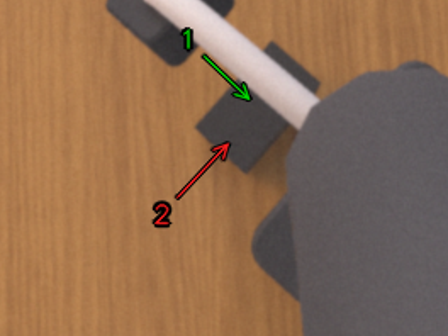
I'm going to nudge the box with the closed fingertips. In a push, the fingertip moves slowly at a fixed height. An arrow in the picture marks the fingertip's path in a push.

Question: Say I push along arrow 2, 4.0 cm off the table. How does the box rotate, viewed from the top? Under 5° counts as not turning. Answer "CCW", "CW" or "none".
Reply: none
